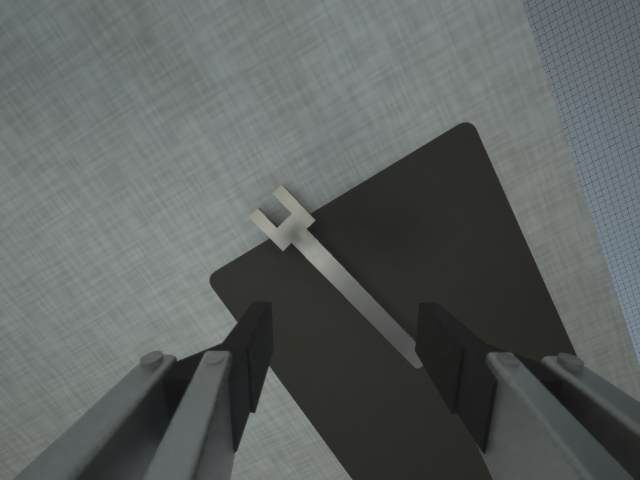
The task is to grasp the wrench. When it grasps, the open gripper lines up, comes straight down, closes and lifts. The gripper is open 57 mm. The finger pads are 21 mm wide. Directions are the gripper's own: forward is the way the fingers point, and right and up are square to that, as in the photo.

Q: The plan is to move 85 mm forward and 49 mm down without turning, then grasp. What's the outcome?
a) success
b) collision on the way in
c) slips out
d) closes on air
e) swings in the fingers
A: b

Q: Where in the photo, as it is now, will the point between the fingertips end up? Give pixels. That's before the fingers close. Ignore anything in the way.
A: [332, 324]

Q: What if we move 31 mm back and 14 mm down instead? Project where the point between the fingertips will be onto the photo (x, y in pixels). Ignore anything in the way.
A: [354, 432]

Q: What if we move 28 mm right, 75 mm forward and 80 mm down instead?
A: [369, 368]
